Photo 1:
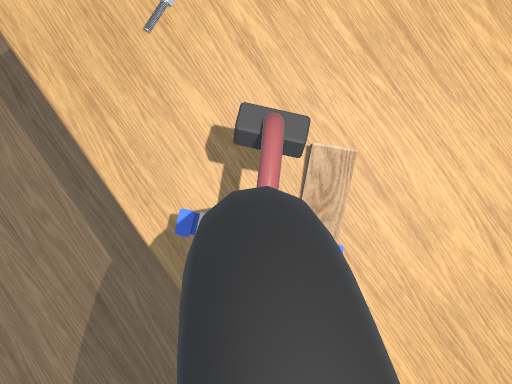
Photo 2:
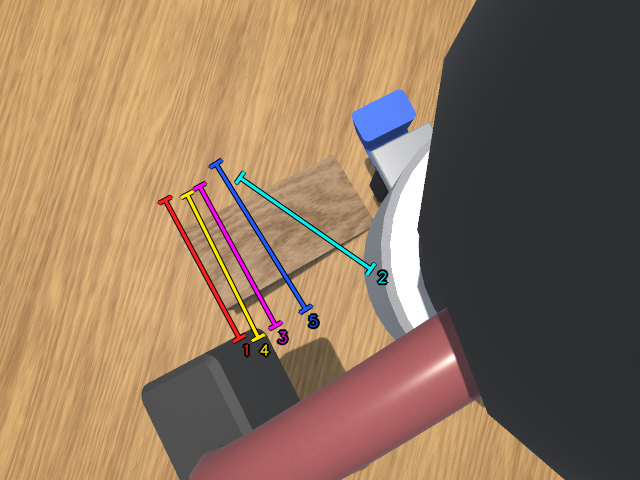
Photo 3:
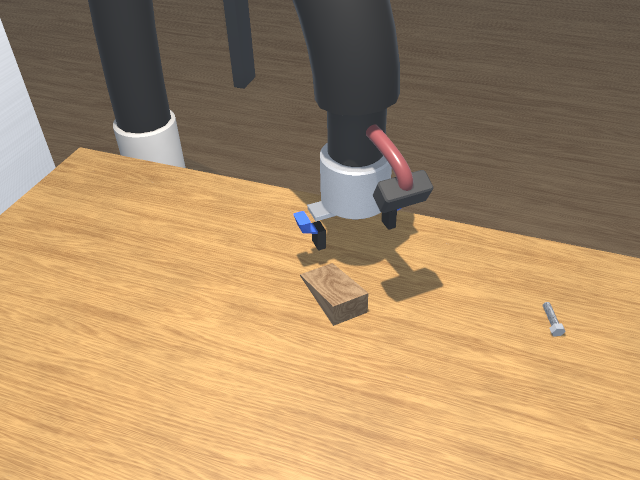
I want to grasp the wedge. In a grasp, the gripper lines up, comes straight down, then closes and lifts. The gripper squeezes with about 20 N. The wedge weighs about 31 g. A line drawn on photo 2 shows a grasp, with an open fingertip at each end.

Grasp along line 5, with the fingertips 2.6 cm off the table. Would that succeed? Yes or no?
No
